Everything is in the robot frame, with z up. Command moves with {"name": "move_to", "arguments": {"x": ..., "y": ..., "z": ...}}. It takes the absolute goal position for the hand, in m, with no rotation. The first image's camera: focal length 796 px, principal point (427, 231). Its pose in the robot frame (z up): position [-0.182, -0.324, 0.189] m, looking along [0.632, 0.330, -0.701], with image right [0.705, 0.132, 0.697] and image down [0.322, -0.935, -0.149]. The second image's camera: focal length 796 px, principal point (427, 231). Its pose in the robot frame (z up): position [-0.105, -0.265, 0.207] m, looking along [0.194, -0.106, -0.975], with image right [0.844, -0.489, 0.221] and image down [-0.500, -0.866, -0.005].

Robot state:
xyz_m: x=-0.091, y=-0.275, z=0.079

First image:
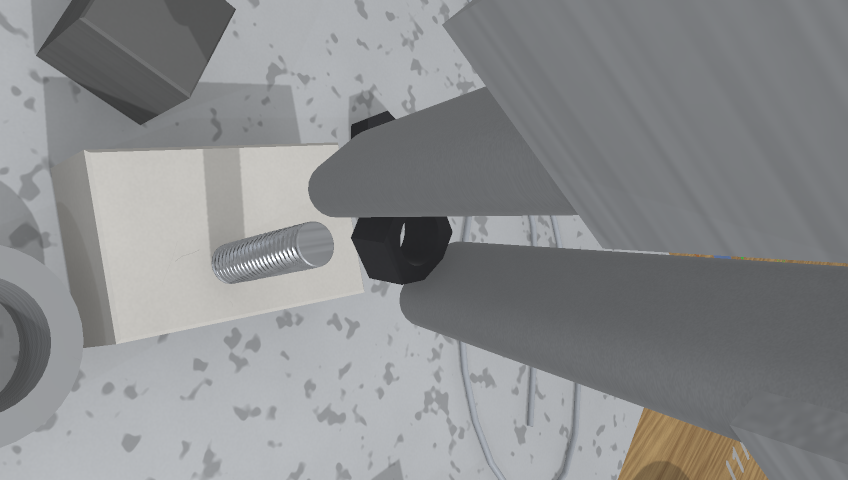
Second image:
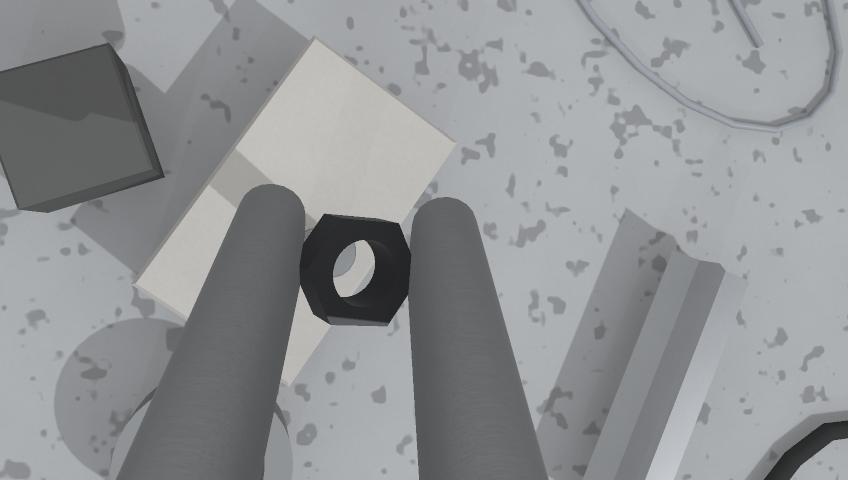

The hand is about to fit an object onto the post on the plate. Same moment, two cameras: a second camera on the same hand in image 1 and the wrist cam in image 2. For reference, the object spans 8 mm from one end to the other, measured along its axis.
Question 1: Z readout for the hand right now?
0.079

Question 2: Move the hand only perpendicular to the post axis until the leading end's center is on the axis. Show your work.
Now at x=-0.091, y=-0.275, z=0.079
Move by x=0.001, y=0.001, z=0.000
x: -0.091 + 0.001 = -0.090
y: -0.275 + 0.001 = -0.274
z: 0.079 + 0.000 = 0.079
Answer: {"name": "move_to", "arguments": {"x": -0.090, "y": -0.274, "z": 0.079}}
